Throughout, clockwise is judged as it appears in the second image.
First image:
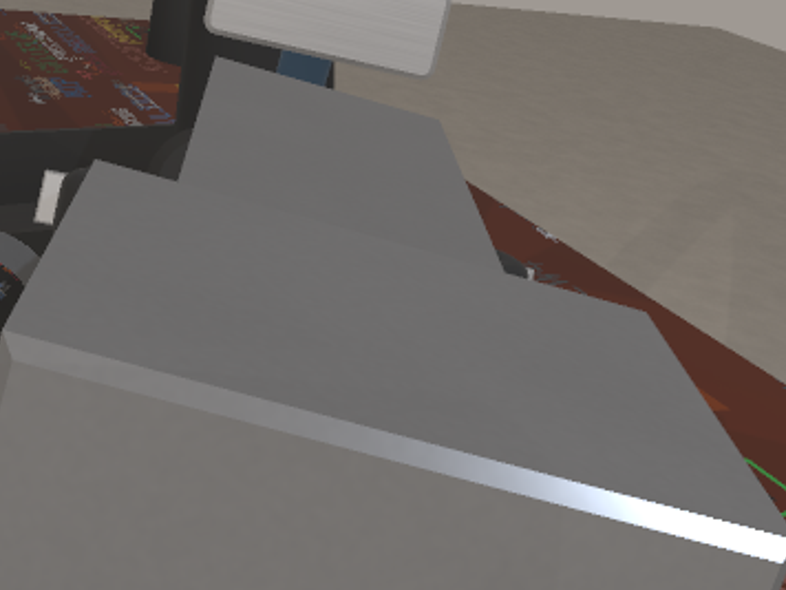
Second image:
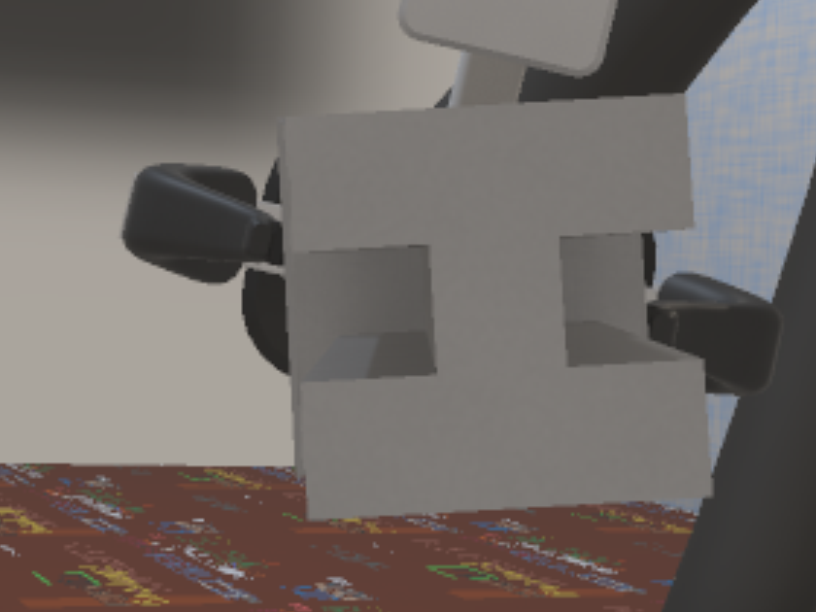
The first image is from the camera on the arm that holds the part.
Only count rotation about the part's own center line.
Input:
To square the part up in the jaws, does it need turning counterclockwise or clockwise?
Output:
Clockwise
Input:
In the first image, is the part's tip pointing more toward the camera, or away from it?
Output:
Away
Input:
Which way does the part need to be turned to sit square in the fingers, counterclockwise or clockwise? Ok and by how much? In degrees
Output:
16 degrees clockwise
